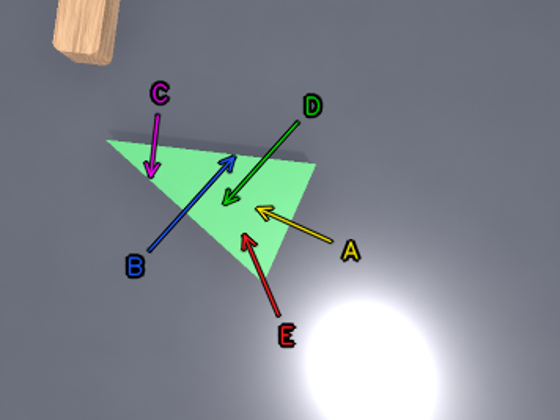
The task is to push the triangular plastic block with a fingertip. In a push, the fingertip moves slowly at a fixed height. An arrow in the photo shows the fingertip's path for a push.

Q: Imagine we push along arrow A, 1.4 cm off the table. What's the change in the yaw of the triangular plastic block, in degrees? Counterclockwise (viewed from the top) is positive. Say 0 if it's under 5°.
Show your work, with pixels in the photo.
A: The push goes from [331, 241] to [257, 208].
In the photo, it goes mostly left.
The center of mass is at [229, 195].
The push's line passes through the center of mass.
Pushing left, through the center of mass, slides it with almost no turn.
Answer: 0
